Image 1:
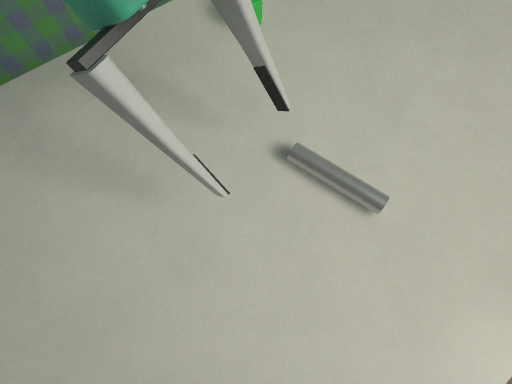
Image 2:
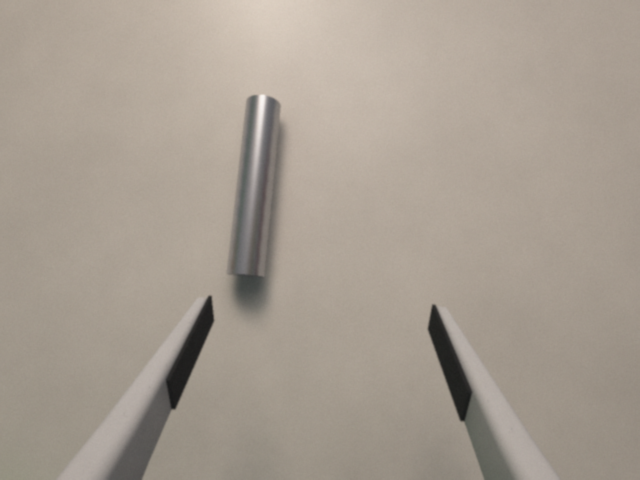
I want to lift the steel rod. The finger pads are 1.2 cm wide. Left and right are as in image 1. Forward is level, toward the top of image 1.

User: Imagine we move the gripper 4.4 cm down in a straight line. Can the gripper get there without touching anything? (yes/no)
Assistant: yes
